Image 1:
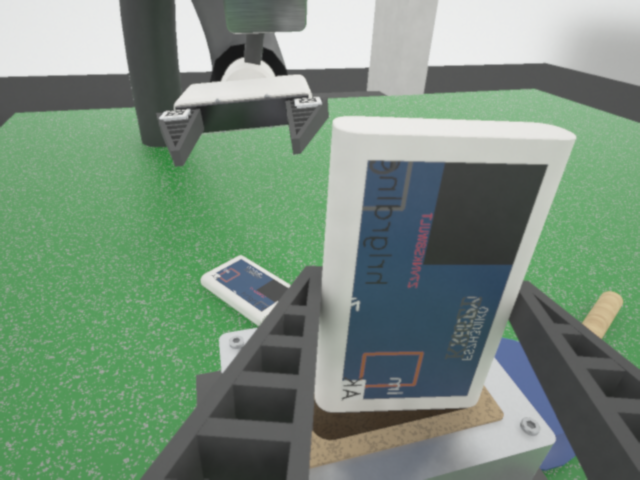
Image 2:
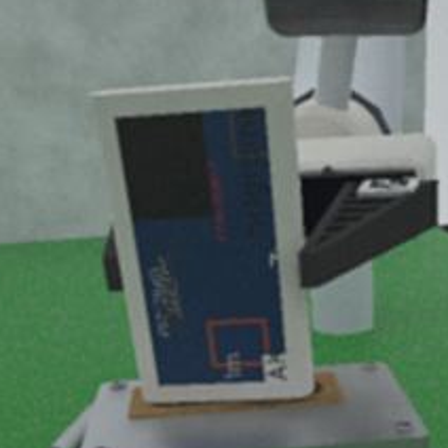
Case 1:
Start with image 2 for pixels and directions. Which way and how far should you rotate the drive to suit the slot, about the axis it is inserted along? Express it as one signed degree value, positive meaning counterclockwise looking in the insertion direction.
+10°

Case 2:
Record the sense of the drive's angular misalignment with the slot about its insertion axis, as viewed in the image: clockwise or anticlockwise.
clockwise

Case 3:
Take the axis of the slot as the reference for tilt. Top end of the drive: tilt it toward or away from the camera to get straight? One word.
away

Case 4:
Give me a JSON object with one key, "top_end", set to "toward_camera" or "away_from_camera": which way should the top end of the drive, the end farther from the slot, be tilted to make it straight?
{"top_end": "away_from_camera"}

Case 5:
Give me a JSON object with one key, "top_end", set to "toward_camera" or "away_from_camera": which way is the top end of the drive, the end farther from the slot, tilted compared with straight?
{"top_end": "toward_camera"}

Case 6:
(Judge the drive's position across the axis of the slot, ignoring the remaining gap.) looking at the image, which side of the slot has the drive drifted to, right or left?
left

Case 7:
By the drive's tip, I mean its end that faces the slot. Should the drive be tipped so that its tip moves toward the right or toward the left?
Its tip should move toward the left.

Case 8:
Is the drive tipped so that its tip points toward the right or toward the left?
Its tip points toward the right.

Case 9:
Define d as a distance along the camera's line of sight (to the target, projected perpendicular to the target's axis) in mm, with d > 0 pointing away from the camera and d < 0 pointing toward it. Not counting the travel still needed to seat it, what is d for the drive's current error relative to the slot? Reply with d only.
-2

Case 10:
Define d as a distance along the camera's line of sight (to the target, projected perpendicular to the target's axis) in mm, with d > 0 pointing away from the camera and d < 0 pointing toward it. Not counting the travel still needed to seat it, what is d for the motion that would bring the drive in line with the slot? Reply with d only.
2

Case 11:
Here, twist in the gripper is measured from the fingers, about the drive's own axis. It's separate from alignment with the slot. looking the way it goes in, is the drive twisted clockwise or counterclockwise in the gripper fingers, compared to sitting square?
counterclockwise

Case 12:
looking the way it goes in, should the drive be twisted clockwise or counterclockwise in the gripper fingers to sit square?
clockwise

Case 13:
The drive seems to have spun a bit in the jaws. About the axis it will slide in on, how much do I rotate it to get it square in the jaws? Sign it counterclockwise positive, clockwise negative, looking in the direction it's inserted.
-7°
